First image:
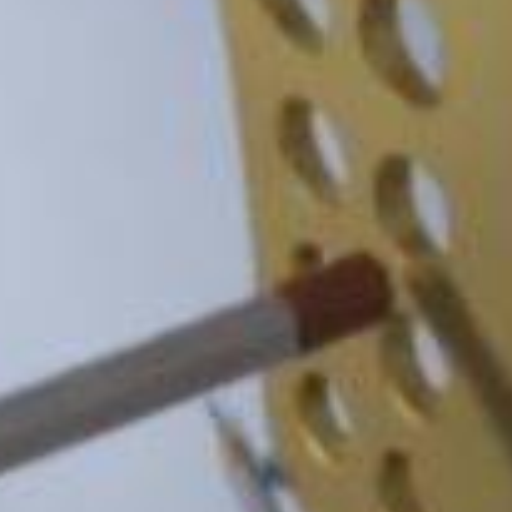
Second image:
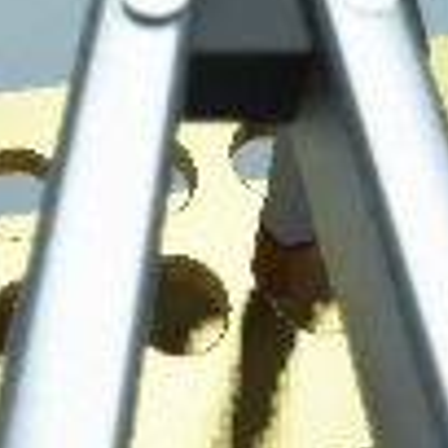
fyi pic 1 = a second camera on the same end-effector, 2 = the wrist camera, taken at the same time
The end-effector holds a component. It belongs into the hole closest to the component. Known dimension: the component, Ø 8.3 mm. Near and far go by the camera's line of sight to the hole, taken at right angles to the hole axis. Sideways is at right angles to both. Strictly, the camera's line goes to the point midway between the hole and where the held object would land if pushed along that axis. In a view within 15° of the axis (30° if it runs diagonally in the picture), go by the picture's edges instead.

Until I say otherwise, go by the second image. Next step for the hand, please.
Tilt the component's back end 2.7° right and 2.3° towards the camera, pivoting on its leading end. Move the component 5 mm right and 3 mm away from the camera. Then guide it straight in.
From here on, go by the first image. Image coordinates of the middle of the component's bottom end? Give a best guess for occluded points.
(379, 283)
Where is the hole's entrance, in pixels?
(411, 219)
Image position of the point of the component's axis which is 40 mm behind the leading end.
(73, 405)
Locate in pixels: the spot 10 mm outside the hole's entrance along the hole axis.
(346, 247)
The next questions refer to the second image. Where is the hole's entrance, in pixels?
(316, 283)
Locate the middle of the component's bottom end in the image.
(280, 272)
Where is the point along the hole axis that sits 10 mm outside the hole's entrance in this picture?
(327, 248)
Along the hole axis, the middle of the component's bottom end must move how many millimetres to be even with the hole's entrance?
5 mm
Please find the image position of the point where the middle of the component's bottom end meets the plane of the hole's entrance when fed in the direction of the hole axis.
(275, 291)
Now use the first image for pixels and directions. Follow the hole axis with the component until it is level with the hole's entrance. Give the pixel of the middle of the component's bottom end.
(413, 267)
